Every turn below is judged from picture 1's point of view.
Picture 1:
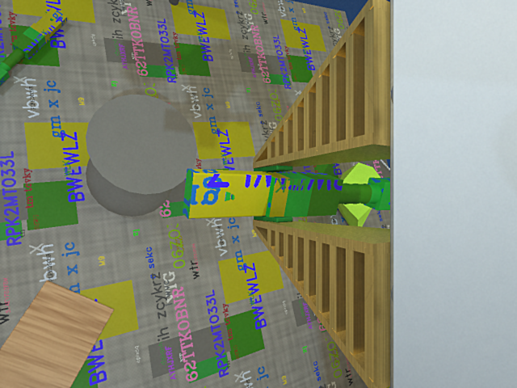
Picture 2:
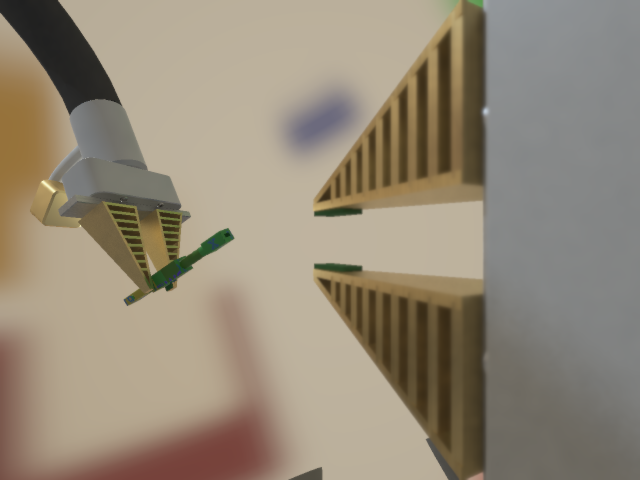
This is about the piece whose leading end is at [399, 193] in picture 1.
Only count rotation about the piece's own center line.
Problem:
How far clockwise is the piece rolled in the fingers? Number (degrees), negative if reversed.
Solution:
17
